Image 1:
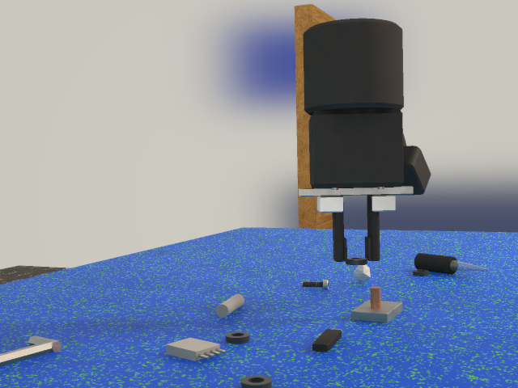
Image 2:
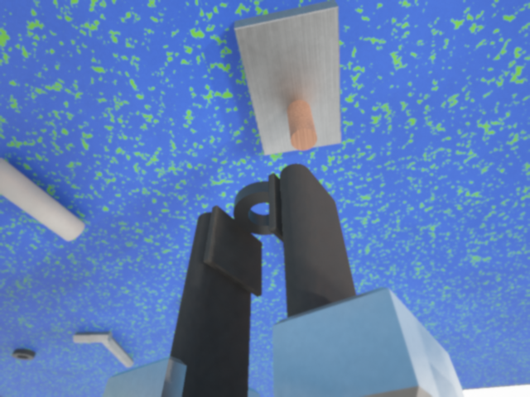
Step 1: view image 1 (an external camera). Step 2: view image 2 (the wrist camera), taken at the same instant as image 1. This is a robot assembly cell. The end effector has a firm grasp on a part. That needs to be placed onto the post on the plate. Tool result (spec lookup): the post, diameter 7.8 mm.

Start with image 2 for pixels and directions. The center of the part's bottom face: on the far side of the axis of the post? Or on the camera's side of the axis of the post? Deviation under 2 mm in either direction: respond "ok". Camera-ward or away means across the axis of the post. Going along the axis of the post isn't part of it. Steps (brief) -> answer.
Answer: Image 2: leading end at (264, 203), post at (303, 139)
Image 1: leading end at (356, 264), post at (375, 287)
Let g be the gap along the axis, d the offset away from image 2's camera, and s the offset to the right in image 2
s ≈ -12.8 mm
In image 2 it looks 14.6 mm out along the axis: 0.59 g + 0.8 d + 0.09 s = 14.6
In image 1 it looks 17.6 mm out along the axis: 0.98 g - 0.17 d - 0.06 s = 17.6
Solving: g = 18.3 mm, d = 6.2 mm
Answer: Far side

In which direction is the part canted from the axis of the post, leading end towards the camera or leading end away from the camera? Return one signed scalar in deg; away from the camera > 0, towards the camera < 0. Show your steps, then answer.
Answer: Leading end at (264, 203)
10 mm back along its center line: (265, 231)
If it were straight, that would be at (265, 232)
The difference has a component of 1.0 px towards the camera
At about 2.51 px/mm, that's 1.0 / 2.51 = 0.4 mm
Its tail end leans asin(0.4 / 10) = 2° that way, so its leading end points away from the camera
Answer: 2

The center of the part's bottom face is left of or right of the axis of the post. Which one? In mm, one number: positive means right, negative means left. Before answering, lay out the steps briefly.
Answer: Leading end at (264, 203), post at (303, 139)
Gap along the axis ≈ 18.2 mm
Pushed straight on, it lands at (263, 160)
Its miss has a component of 42.3 px left
Scale that way ≈ 3.32 px/mm
Offset = 42.3 / 3.32 = 12.7 mm
Answer: -12.7

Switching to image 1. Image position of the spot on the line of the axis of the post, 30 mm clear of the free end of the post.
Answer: (374, 248)

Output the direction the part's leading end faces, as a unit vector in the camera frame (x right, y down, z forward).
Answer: [0.00, 1.00, 0.02]

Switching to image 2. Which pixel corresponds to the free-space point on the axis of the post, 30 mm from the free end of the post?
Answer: (317, 217)

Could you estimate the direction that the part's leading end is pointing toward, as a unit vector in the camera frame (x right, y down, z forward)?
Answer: [-0.02, -0.69, 0.72]

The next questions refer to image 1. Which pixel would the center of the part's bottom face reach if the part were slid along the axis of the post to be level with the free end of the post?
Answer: (356, 287)

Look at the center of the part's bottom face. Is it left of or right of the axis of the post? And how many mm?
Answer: 14.2 mm left
